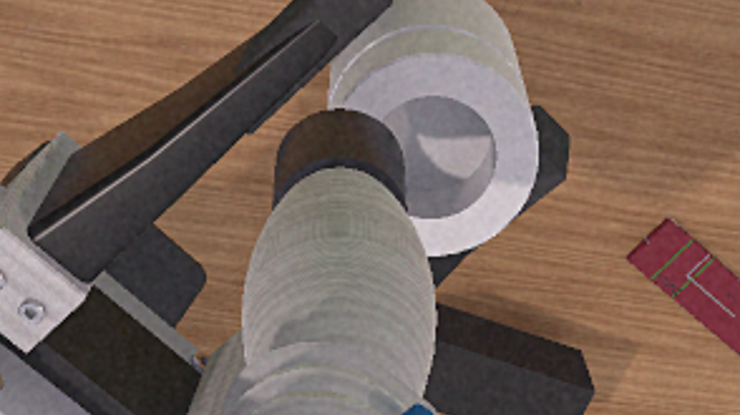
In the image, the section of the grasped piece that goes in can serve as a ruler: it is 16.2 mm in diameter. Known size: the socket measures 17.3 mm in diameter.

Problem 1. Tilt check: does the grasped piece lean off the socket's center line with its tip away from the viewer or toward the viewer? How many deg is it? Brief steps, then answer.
Tip at (339, 164)
50 mm back along its center line: (338, 401)
If it were straight, that would be at (331, 344)
The difference has a component of 59.3 px away from the viewer
At about 8.86 px/mm, that's 59.3 / 8.86 = 6.7 mm
Its tail end leans asin(6.7 / 50) = 8° that way, so its tip points toward the viewer
=> Toward, 8 degrees
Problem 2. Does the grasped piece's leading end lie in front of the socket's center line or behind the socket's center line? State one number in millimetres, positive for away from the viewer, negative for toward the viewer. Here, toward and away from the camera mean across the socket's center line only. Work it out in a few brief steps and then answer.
Tip at (339, 164), socket at (431, 158)
Gap along the axis ≈ 11.2 mm
Pushed straight in, it lands at (341, 134)
Its miss has a component of 27.1 px toward the viewer
Scale that way ≈ 7.21 px/mm
Offset = 27.1 / 7.21 = 3.8 mm
=> -3.8
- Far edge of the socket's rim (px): (432, 219)
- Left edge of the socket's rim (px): (367, 160)
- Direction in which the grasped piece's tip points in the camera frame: [0.00, -0.62, 0.79]
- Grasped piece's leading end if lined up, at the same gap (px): (434, 189)
